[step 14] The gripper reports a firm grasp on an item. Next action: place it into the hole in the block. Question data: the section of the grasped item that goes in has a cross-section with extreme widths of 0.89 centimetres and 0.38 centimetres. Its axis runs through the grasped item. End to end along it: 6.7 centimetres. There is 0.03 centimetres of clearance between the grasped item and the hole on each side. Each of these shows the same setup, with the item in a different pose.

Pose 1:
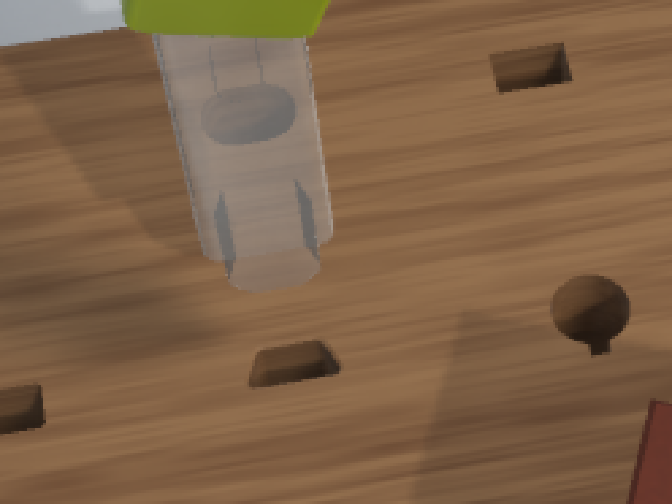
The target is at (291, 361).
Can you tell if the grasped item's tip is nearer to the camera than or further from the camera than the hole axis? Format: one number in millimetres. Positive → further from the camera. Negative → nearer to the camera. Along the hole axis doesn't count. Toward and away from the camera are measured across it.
0
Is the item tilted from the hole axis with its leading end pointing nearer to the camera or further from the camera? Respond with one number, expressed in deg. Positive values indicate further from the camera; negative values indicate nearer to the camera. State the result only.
0
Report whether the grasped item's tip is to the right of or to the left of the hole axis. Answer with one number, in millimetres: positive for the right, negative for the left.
0
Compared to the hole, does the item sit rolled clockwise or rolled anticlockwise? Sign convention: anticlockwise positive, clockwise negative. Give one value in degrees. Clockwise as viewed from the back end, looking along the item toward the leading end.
0
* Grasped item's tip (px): (276, 280)

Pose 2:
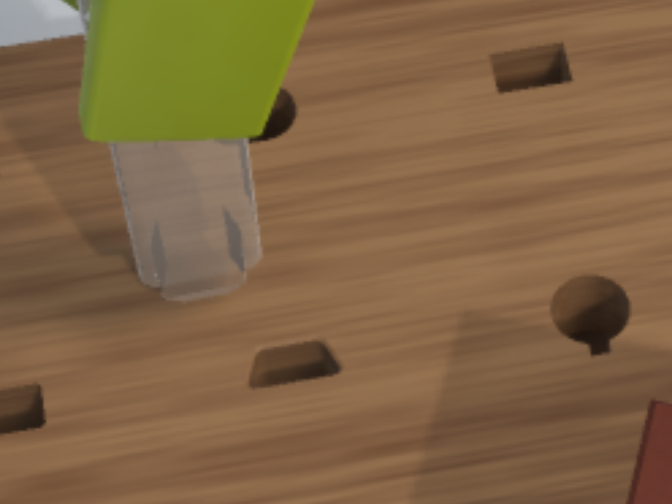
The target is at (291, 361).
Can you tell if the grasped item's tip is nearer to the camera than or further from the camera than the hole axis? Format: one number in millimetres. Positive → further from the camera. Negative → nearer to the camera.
10
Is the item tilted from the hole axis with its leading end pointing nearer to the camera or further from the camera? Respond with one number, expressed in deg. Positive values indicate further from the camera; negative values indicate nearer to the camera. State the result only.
7
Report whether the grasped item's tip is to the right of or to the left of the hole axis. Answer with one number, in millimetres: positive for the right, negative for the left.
-7
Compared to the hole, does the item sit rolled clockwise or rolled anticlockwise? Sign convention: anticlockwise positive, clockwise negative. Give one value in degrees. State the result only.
3
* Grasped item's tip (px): (203, 288)

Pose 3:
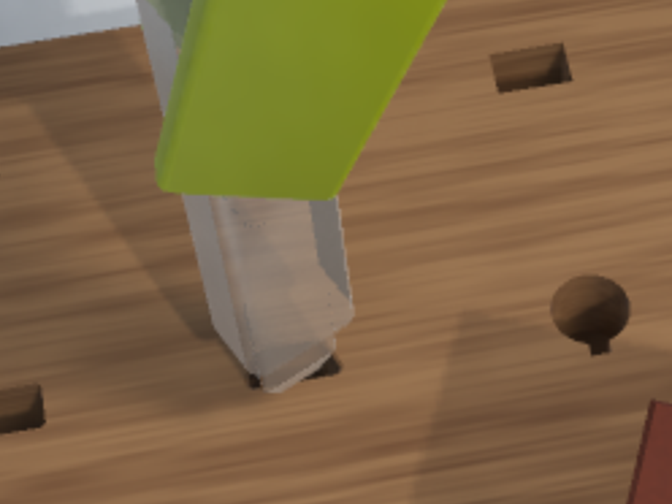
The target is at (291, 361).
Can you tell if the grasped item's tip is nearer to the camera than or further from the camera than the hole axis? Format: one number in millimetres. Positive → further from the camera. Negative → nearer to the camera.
-2
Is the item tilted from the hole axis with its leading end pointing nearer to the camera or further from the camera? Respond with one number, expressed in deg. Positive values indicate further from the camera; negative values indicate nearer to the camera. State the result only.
1
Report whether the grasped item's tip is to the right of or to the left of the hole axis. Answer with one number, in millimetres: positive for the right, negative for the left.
0
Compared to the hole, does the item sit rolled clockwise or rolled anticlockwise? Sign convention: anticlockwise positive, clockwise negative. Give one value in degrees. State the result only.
26
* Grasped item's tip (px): (294, 373)

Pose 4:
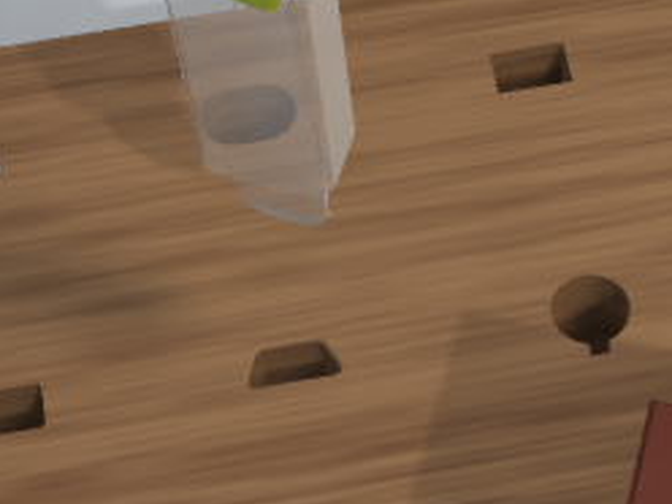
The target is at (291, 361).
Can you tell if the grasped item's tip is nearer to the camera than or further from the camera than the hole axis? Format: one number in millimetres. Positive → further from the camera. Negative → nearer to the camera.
1
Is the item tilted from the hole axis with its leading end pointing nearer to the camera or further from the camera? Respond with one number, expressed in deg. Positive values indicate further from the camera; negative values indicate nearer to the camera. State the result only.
3
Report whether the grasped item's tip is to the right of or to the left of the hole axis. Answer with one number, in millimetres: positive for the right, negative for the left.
3
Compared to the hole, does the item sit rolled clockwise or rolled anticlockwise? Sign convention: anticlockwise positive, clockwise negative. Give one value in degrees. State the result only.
-28
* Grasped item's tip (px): (291, 211)

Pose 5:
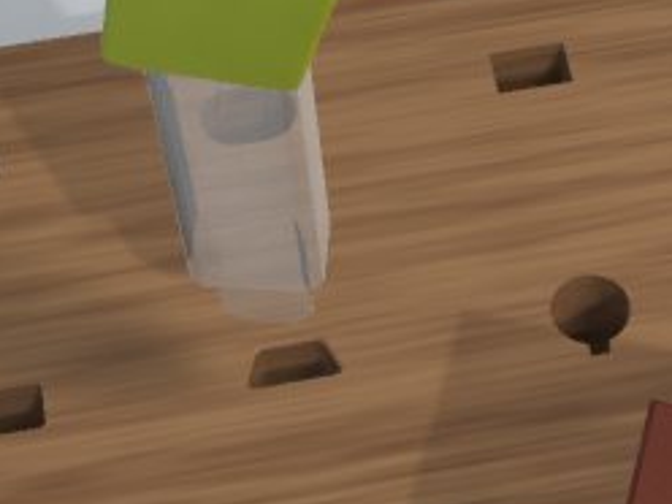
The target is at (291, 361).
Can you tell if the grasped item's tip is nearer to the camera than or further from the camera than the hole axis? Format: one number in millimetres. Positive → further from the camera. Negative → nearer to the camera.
-5
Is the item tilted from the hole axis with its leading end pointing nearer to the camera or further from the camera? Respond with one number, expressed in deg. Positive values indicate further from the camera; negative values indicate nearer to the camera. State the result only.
1
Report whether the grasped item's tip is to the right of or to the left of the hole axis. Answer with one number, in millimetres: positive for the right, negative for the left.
-1
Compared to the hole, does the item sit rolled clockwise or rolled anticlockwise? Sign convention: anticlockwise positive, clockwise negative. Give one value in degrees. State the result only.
-14
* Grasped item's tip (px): (271, 312)
